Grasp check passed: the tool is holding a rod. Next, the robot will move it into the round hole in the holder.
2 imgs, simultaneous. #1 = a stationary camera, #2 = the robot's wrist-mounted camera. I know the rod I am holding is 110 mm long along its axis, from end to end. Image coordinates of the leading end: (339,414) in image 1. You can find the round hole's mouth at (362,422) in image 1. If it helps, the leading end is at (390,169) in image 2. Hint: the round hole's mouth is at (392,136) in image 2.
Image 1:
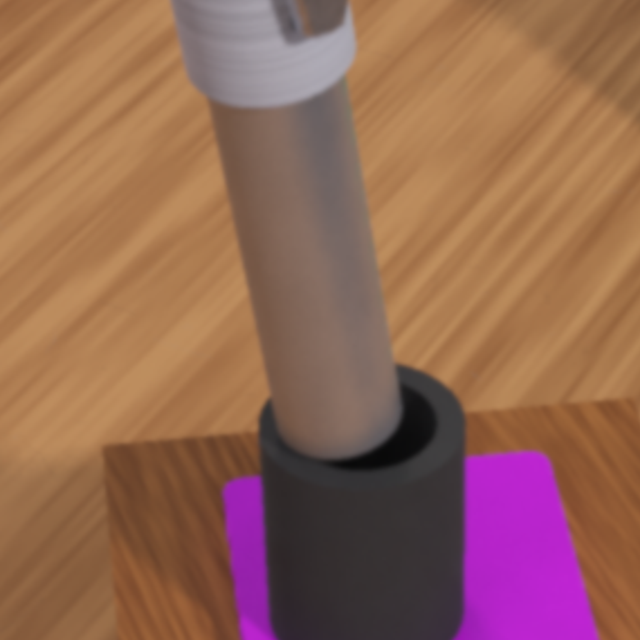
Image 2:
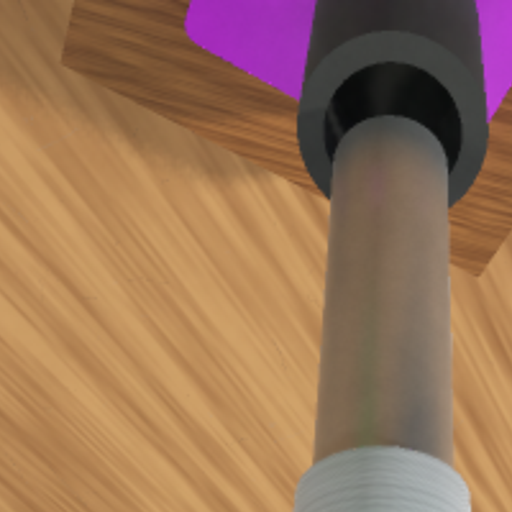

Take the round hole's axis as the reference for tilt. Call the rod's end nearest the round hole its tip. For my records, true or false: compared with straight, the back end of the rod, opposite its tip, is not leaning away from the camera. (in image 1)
True
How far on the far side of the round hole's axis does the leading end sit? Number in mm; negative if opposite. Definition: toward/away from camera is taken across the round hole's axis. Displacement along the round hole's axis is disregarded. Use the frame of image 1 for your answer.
-2.4
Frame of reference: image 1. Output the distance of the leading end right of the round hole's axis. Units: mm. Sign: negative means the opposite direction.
-4.4
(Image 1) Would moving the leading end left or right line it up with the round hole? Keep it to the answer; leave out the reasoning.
right
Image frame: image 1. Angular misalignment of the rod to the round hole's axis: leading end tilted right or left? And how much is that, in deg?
right, 6.5°
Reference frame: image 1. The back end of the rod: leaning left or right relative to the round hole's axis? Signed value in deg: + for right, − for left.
-6.5
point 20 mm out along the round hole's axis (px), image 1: (360,340)
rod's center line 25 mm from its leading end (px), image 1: (320,318)
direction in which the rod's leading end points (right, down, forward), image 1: [0.07, 0.70, 0.71]
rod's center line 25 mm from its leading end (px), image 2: (388,251)
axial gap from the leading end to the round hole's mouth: 4.1 mm
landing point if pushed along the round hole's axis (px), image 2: (390,159)
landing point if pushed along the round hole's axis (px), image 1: (339,431)
